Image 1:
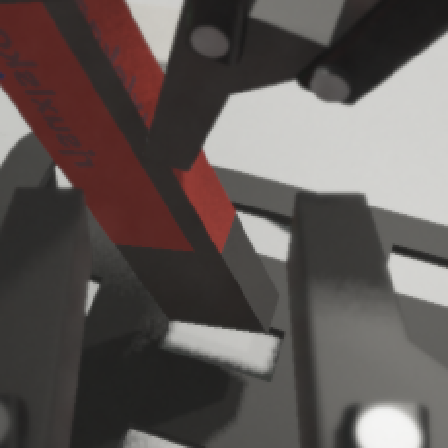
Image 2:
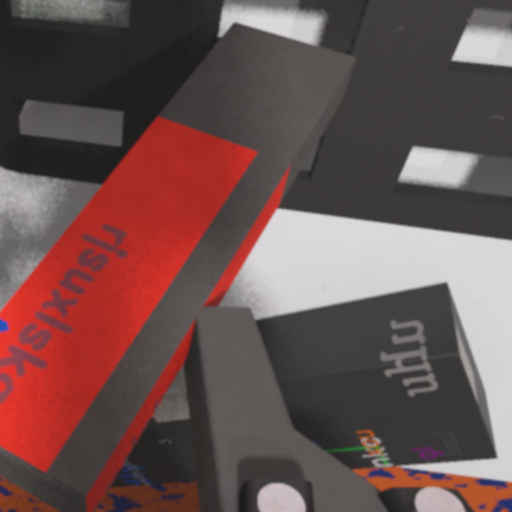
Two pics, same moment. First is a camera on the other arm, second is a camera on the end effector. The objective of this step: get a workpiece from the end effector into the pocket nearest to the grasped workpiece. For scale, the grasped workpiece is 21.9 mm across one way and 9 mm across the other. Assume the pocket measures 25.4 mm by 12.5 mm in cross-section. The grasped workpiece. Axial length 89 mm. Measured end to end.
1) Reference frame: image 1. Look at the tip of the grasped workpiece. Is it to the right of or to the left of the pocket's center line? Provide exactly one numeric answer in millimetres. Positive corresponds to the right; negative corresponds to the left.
0

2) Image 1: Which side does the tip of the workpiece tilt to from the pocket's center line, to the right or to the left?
Right

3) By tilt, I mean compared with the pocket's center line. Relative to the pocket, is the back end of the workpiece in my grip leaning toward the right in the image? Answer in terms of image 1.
No

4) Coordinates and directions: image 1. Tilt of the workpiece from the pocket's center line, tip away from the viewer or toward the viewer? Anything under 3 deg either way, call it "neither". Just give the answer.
neither

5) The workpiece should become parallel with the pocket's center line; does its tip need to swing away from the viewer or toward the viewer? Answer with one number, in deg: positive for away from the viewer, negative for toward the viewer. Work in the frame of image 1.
0
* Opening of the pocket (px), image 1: x=221, y=339
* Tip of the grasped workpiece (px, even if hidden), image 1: x=224, y=309
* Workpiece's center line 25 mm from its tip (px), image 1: x=182, y=242
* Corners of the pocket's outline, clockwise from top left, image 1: x=176, y=299, x=286, y=331, x=270, y=382, x=157, y=346
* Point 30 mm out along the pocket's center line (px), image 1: x=226, y=264
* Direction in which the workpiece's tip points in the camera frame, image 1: [0.35, 0.61, 0.71]
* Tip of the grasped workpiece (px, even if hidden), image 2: x=288, y=59
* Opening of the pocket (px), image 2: x=289, y=23
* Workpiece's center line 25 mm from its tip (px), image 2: x=230, y=143
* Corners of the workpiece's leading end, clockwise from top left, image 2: x=237, y=23, x=353, y=57, x=340, y=96, x=231, y=61
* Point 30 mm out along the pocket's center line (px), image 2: x=285, y=116
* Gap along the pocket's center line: 13 mm
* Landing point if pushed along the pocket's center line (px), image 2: x=290, y=23
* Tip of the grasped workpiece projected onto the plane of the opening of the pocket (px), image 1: x=222, y=339
